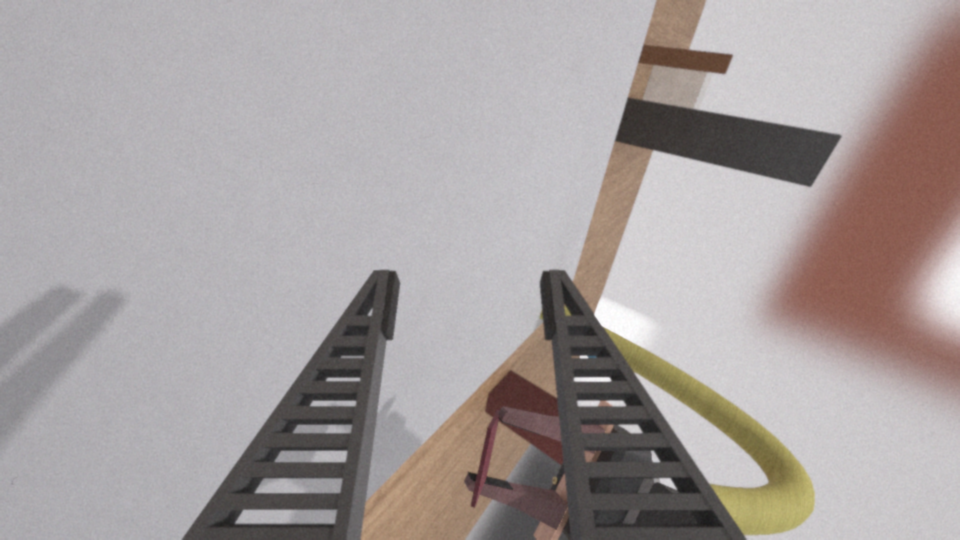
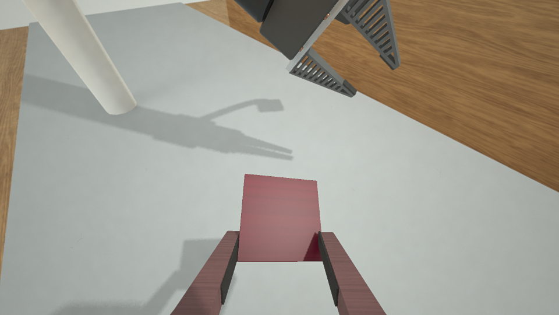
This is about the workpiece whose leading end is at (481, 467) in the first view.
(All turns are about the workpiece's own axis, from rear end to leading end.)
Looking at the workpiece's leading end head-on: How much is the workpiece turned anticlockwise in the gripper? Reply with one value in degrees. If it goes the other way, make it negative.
+15
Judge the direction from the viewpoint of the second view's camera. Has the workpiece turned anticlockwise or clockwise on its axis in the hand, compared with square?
Clockwise
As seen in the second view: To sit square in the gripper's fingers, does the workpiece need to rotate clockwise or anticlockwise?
Anticlockwise
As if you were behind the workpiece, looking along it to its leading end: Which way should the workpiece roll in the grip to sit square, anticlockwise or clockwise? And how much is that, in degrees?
Anticlockwise, 15°
